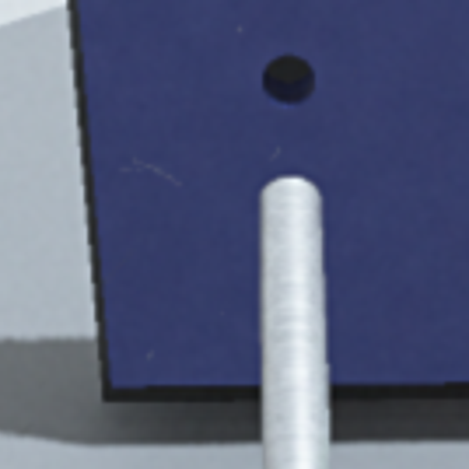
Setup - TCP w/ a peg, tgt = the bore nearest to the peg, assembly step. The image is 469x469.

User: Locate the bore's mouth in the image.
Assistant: [288, 81]

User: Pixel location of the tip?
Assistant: [290, 197]

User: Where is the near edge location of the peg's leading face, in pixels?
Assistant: [289, 178]

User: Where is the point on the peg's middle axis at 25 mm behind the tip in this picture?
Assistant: [295, 432]

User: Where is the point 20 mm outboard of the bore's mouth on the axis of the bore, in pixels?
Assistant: [289, 162]

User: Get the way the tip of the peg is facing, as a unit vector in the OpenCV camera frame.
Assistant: [-0.02, -0.83, 0.56]

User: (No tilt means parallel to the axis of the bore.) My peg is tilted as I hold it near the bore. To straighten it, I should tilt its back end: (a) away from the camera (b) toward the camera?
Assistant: b

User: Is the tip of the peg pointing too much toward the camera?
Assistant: Yes

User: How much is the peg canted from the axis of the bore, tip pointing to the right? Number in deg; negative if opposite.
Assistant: 0
